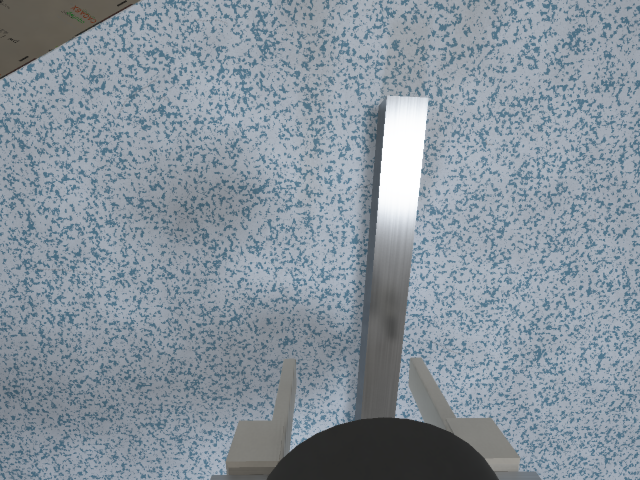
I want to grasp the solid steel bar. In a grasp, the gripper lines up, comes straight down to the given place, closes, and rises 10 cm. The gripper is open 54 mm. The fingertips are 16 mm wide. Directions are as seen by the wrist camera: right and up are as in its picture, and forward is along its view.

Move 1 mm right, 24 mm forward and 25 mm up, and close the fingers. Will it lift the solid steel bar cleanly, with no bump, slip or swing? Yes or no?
No

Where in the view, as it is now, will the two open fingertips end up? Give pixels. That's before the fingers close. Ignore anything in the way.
[301, 308] and [397, 307]

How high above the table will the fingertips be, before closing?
14 mm

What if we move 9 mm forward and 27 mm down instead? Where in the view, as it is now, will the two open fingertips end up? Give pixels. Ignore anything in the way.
[297, 417] and [403, 416]
